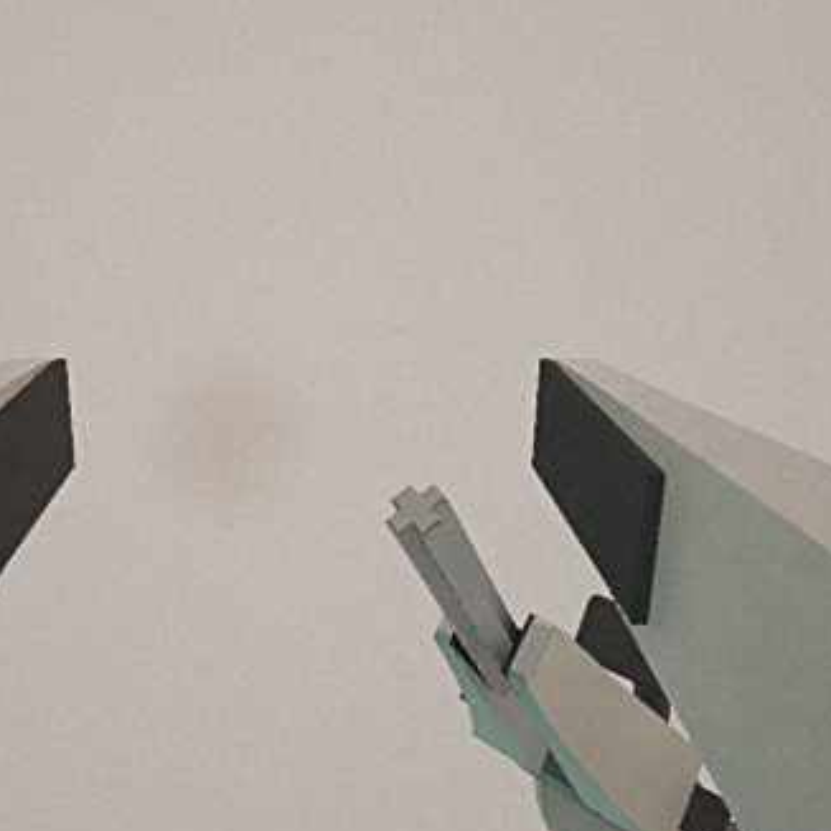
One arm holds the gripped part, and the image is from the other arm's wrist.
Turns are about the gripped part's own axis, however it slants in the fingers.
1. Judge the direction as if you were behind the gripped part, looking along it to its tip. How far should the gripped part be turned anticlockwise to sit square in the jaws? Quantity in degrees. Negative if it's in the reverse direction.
-22
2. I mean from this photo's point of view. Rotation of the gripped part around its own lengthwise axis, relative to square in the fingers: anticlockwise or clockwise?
Clockwise
